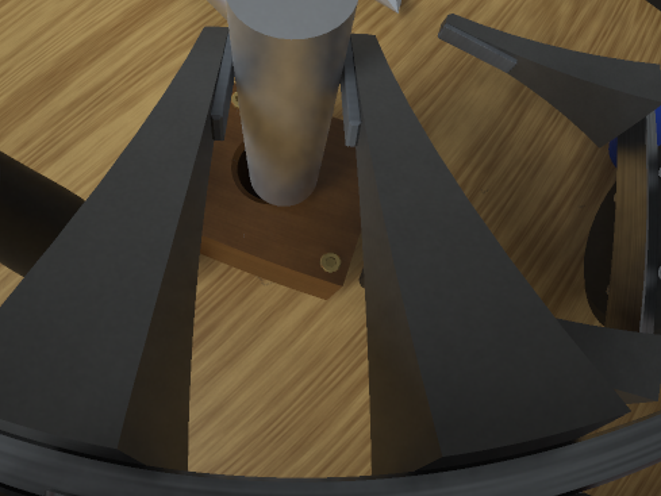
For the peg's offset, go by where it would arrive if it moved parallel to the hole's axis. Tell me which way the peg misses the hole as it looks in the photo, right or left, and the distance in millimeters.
Right, 4 millimeters

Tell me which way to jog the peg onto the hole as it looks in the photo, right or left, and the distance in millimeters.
Left, 4 millimeters

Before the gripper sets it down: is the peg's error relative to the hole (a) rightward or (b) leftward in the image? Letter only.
a

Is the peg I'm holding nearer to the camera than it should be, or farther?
It's nearer than it should be.
